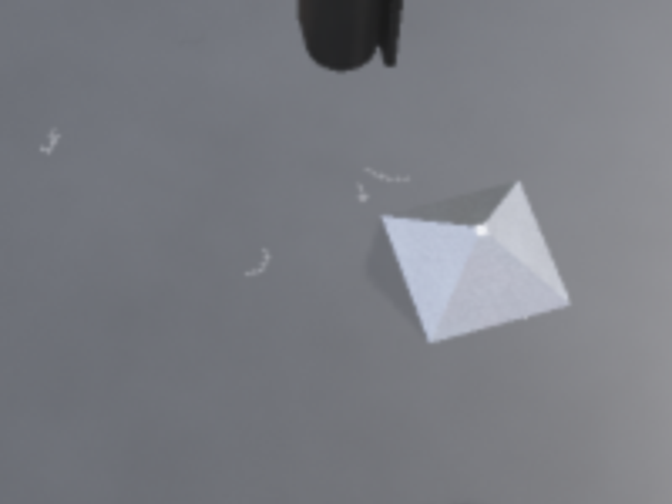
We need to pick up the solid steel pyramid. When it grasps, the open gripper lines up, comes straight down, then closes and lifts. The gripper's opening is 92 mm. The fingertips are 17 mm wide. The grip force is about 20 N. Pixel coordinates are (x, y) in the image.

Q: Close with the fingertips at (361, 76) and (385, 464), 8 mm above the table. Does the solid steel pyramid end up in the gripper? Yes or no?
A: No
